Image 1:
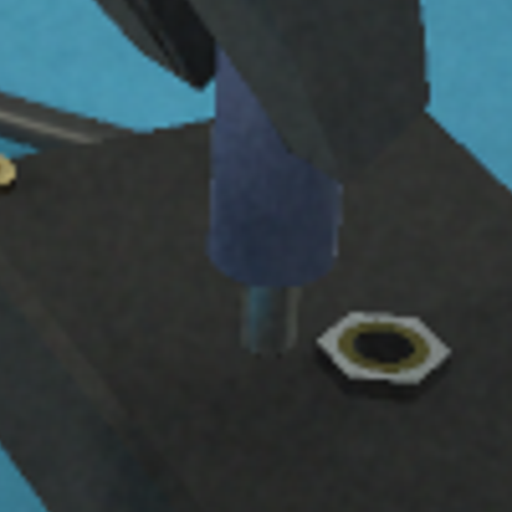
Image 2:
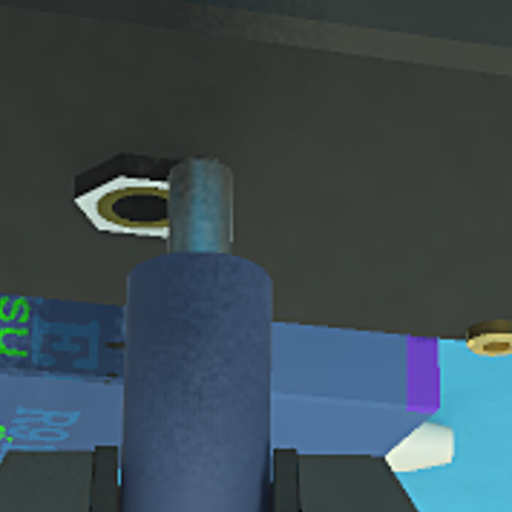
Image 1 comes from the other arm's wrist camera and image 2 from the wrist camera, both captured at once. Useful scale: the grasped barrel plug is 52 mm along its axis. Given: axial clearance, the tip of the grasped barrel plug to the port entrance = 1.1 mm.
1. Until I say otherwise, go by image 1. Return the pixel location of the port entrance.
(383, 346)
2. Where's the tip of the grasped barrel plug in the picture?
(266, 345)
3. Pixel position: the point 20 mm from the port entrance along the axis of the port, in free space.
(404, 171)
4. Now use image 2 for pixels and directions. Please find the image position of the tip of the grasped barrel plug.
(201, 167)
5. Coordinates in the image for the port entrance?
(144, 208)
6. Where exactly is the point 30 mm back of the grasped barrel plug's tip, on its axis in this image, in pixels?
(195, 498)
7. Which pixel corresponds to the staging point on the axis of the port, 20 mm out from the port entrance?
(139, 414)
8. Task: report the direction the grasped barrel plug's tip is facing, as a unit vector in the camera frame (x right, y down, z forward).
[0.02, -0.96, 0.29]
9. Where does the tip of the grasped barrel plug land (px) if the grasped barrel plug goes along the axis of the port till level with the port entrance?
(201, 154)
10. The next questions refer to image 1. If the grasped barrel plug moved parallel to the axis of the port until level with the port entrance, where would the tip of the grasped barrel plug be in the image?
(265, 355)
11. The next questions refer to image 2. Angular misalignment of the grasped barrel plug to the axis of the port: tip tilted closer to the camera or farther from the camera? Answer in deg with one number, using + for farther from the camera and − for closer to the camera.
2
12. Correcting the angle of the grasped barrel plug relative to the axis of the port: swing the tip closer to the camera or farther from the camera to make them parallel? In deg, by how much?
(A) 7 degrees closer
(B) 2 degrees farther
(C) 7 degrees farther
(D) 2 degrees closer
D
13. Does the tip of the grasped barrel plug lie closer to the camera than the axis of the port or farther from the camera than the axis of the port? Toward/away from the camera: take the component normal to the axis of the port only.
Closer
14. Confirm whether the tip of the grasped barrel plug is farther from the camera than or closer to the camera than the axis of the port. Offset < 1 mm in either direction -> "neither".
Closer
